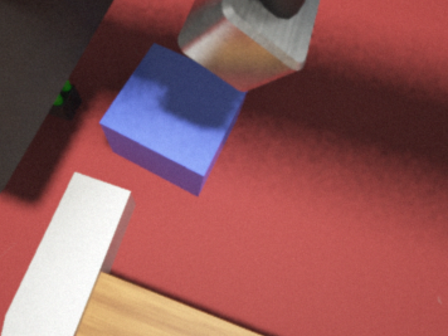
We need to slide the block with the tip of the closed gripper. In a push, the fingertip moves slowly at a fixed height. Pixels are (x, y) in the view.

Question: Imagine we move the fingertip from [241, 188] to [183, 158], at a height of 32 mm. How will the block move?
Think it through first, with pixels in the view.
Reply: In the view, it goes mostly left.
The center of mass is at [176, 120]. Projected to the push's height, it's at [176, 109].
The push's line passes below the center of mass.
Pushing left, below the center of mass, turns it clockwise.
Answer: It slides, and turns clockwise by about 25° (seen from above).
